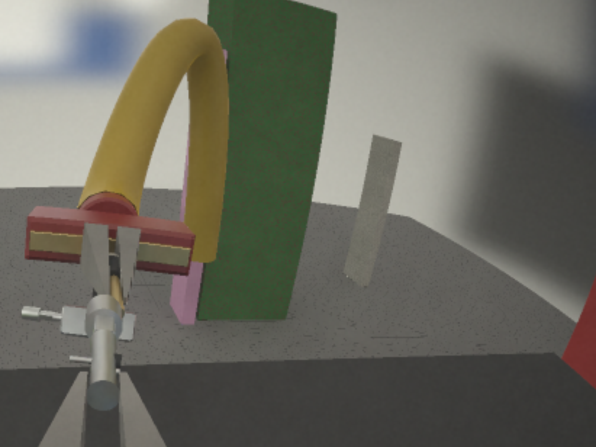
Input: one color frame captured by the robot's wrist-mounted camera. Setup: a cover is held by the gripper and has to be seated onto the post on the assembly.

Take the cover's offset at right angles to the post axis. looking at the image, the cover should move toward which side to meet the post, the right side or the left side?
the right side
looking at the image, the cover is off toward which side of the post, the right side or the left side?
the left side
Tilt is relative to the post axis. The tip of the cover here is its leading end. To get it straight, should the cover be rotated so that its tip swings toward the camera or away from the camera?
Toward the camera
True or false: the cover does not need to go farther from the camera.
False
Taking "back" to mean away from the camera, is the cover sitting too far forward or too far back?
too far forward
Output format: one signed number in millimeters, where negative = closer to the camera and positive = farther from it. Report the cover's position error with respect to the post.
-5
